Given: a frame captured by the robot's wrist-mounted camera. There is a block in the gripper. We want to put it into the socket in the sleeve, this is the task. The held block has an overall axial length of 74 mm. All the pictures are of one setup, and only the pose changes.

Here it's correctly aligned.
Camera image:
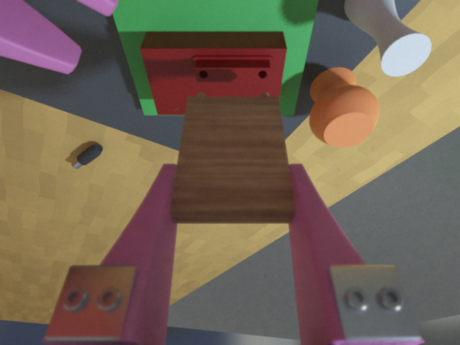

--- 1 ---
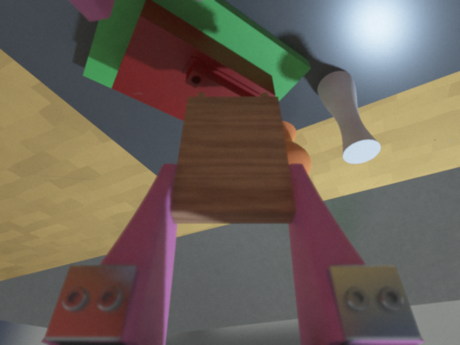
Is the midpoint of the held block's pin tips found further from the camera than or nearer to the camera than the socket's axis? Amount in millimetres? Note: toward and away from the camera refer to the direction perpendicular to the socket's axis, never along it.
Nearer, 3.8 mm
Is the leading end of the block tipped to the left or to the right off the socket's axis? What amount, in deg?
Right, 1°
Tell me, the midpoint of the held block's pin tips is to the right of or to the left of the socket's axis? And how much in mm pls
Right, 5.1 mm
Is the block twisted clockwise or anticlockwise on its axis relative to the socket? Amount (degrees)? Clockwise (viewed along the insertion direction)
Anticlockwise, 34°
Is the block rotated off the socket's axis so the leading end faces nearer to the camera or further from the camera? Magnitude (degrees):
Further, 1°
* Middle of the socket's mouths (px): [223, 94]
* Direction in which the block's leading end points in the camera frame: [0.00, -0.79, 0.62]

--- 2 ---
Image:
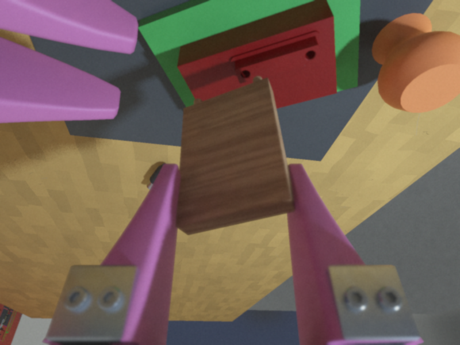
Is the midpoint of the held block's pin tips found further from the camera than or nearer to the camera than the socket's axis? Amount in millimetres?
Further, 5.9 mm
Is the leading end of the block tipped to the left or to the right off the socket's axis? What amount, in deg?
Left, 2°
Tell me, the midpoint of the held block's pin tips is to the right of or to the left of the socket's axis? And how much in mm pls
Left, 26.6 mm
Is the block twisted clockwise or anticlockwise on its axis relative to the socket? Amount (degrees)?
Anticlockwise, 4°
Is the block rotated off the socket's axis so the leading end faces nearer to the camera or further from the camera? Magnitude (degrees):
Nearer, 1°
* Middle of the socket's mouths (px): [276, 65]
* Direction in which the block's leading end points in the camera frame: [-0.05, -0.82, 0.57]

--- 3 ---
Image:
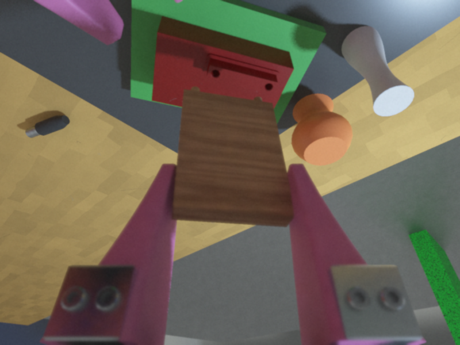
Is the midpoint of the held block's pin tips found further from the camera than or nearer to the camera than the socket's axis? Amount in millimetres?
Nearer, 7.7 mm
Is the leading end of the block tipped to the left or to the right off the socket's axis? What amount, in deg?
Left, 2°
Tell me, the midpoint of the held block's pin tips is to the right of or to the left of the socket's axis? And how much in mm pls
Left, 9.0 mm
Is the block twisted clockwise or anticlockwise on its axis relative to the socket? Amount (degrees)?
Anticlockwise, 4°
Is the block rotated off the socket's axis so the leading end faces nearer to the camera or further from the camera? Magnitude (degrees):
0°
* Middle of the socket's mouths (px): [242, 80]
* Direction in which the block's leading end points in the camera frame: [-0.05, -0.79, 0.61]

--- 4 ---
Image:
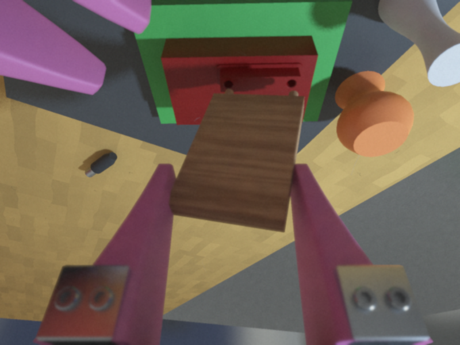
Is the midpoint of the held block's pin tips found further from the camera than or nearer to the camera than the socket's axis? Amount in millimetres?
Nearer, 0.1 mm
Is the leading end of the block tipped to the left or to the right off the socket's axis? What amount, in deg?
Right, 14°
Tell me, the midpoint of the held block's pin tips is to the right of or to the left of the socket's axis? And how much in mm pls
0.0 mm
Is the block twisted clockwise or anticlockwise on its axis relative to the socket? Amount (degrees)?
Anticlockwise, 8°
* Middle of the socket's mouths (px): [259, 84]
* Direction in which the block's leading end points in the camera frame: [0.24, -0.80, 0.56]

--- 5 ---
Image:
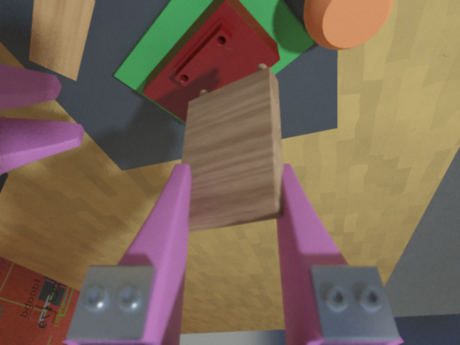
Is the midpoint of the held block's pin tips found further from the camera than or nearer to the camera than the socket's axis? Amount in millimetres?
Nearer, 9.2 mm
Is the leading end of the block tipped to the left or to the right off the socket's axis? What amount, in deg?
0°
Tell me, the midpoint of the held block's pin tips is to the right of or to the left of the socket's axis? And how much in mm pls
Right, 16.6 mm
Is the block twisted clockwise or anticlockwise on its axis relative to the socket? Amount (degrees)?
Clockwise, 13°
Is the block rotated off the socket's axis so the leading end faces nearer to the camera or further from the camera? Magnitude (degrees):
Nearer, 11°
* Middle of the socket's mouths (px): [201, 60]
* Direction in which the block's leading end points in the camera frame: [0.03, -0.89, 0.46]

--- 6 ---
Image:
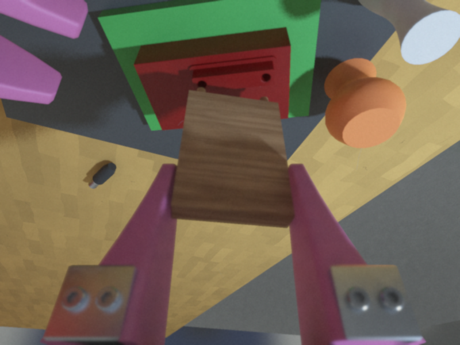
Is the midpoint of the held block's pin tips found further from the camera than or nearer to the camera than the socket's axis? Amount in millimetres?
Further, 5.6 mm
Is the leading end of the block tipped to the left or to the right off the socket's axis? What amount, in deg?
0°
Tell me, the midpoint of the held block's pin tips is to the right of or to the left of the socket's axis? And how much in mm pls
Left, 0.3 mm
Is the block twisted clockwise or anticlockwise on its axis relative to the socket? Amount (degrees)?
Clockwise, 17°
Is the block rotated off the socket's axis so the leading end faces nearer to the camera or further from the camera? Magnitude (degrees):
0°
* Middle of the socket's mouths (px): [233, 81]
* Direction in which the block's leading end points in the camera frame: [0.00, -0.79, 0.61]

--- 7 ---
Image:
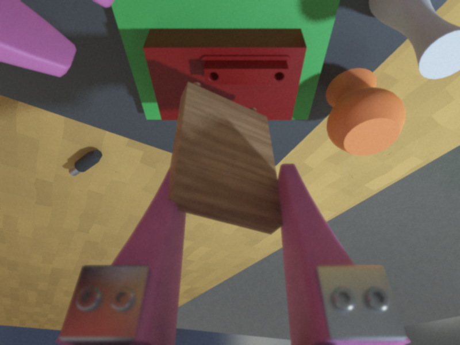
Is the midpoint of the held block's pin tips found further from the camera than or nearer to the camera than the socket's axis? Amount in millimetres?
Further, 10.6 mm
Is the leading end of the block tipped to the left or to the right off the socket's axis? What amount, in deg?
Left, 2°
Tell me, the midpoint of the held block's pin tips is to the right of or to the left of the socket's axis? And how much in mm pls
Left, 10.9 mm
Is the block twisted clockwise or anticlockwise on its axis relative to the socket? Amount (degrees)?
Clockwise, 29°
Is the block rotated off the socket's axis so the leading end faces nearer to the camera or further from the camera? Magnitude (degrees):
Further, 2°
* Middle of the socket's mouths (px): [246, 76]
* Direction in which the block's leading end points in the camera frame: [-0.03, -0.76, 0.65]
